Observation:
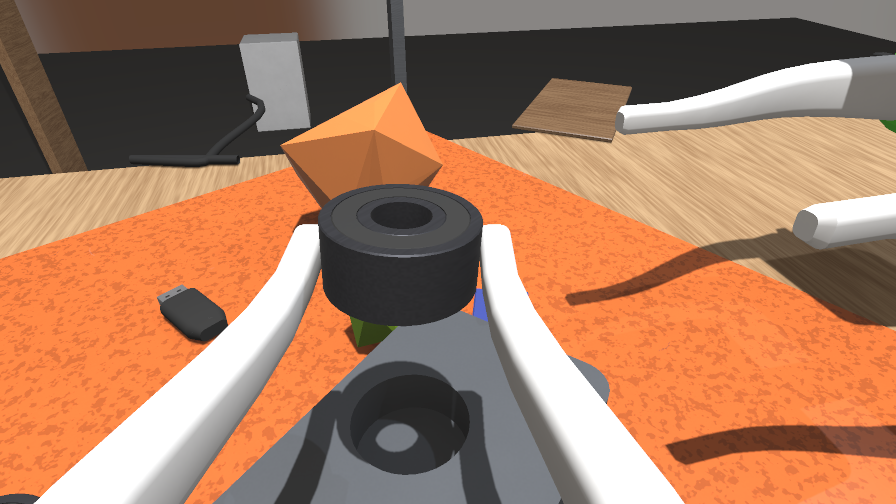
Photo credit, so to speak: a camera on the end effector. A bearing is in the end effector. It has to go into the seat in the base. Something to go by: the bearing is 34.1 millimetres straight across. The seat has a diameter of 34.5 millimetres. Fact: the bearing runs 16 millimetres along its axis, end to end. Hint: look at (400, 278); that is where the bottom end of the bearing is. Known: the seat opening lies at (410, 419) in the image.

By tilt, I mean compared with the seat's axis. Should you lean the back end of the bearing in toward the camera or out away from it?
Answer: toward
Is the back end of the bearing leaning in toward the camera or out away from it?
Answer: away
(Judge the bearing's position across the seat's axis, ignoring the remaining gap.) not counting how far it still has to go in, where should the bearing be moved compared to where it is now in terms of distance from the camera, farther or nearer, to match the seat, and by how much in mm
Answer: farther, 4 mm
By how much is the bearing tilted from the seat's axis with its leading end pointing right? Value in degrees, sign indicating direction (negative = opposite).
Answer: -4
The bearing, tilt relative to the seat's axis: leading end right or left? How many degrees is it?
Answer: Left, 4°
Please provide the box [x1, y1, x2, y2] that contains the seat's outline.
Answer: [350, 374, 469, 474]
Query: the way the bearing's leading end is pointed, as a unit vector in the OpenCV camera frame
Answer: [-0.06, 0.87, 0.49]
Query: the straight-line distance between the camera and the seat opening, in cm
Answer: 15.7 cm
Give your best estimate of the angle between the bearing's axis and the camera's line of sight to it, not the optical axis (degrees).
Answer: 57°
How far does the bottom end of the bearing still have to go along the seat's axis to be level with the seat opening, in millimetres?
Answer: 54 mm
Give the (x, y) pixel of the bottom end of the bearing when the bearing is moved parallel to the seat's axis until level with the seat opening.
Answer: (410, 431)
